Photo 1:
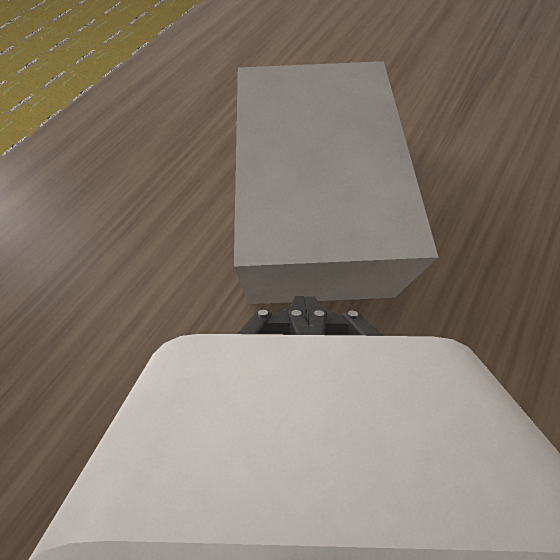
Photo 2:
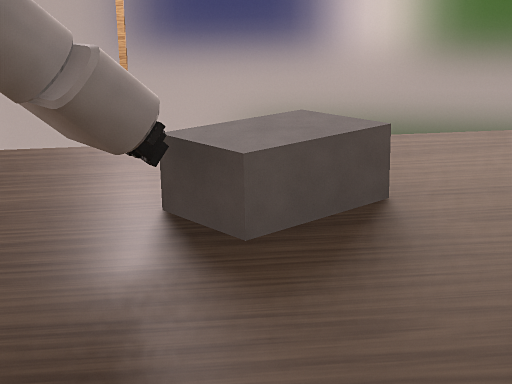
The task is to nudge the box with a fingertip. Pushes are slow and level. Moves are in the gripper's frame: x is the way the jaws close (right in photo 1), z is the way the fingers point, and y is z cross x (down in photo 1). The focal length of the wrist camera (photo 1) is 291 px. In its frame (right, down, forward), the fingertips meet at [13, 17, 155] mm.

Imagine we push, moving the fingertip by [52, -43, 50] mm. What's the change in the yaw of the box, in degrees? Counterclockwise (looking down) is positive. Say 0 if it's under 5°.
21

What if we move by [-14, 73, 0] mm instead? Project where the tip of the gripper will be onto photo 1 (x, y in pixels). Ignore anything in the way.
[279, 407]

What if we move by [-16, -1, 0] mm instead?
[273, 310]
